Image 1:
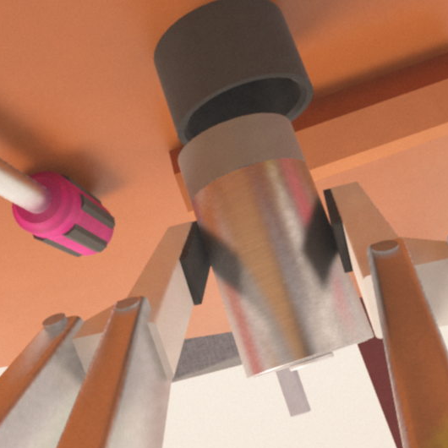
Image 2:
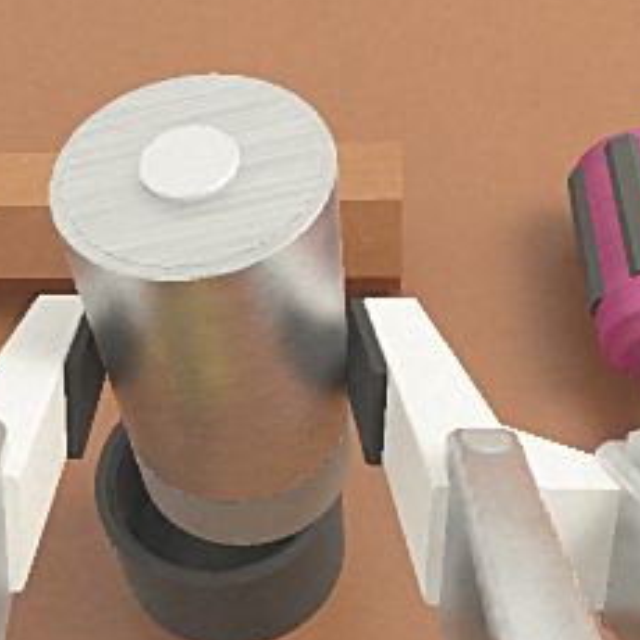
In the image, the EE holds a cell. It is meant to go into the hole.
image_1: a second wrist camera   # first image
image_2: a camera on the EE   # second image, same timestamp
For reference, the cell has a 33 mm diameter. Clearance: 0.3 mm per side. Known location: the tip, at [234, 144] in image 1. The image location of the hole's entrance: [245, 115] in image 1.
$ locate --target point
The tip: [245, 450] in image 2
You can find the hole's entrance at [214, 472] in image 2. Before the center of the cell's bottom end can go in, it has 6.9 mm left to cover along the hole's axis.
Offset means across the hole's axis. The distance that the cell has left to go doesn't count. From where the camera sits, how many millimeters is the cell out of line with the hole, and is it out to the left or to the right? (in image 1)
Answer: 5.6 mm, to the left
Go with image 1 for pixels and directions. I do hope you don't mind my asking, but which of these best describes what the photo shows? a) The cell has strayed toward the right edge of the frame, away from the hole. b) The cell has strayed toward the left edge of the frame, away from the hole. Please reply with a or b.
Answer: b
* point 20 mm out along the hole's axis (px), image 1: [269, 179]
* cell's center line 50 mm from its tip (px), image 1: [295, 316]
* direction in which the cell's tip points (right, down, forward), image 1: [-0.30, -0.91, 0.28]
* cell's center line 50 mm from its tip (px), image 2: [202, 233]
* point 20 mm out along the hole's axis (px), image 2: [198, 403]
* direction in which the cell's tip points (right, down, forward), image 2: [0.18, 0.61, 0.77]
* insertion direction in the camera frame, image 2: [0.18, 0.61, 0.77]
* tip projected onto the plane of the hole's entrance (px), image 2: [249, 472]
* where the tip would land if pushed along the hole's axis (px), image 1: [226, 122]
